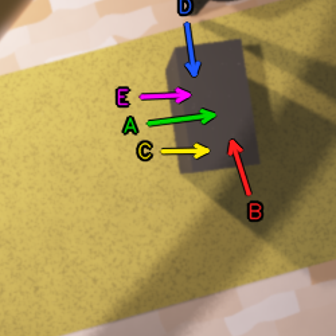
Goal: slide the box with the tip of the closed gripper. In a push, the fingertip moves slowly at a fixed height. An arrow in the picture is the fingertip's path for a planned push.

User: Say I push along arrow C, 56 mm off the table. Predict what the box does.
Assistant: It slides, and turns counterclockwise by about 15° (seen from above).
